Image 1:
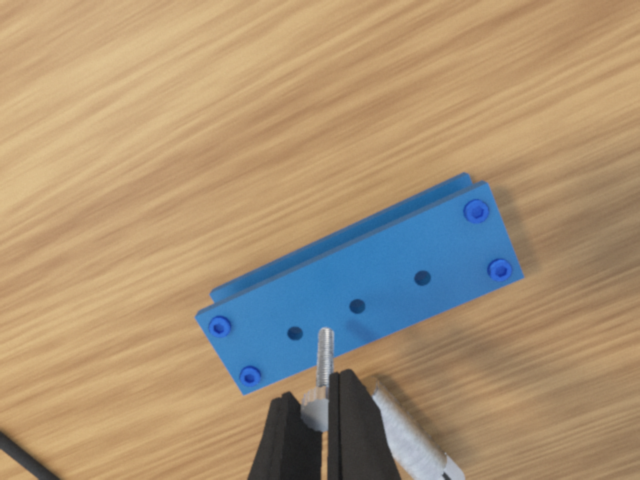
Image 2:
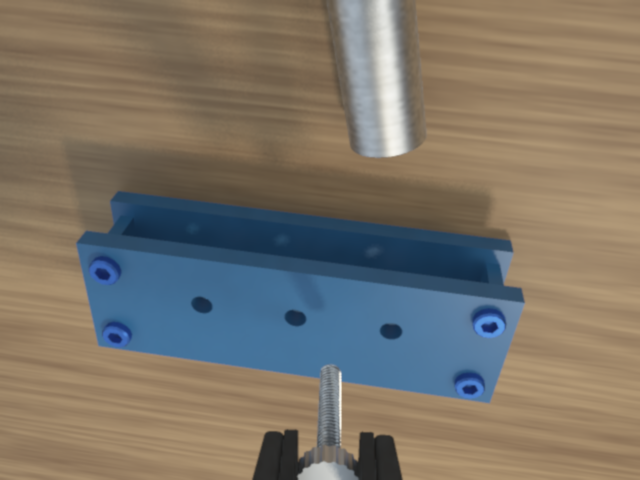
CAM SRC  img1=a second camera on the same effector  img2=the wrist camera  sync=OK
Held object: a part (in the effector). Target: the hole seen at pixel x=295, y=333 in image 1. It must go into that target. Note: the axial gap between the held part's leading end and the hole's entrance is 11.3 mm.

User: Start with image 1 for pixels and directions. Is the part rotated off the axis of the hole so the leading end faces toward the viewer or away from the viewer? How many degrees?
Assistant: Toward, 10°
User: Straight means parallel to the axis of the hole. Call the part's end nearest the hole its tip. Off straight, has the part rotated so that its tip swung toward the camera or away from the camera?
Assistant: Toward the camera
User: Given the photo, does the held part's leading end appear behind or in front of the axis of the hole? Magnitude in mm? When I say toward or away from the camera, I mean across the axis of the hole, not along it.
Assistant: In front, 7.1 mm
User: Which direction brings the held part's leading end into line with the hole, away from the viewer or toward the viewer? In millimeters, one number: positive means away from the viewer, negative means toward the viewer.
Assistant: 7.1
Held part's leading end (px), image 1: [326, 333]
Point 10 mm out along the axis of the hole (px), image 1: [292, 352]
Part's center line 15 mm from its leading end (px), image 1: [325, 375]
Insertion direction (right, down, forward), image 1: [0.02, -0.29, 0.96]
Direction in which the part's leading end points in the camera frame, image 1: [0.03, -0.45, 0.89]
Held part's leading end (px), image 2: [330, 371]
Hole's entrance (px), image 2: [391, 331]
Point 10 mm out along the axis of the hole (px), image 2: [389, 368]
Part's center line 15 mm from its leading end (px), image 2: [329, 429]
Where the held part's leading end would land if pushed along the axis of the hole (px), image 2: [337, 330]
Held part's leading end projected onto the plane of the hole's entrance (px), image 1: [326, 313]
